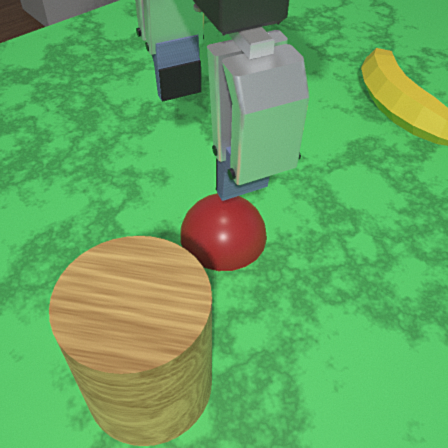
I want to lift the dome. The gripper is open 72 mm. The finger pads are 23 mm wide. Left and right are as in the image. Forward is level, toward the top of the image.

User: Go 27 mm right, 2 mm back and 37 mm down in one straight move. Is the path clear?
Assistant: Yes.
